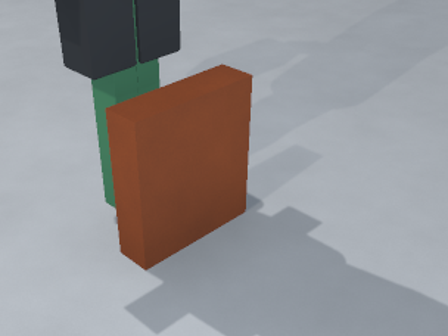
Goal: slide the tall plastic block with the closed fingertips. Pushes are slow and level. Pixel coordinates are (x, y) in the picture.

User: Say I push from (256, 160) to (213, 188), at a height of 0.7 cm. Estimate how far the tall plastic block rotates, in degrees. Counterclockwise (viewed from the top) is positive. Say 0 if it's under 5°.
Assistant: 0
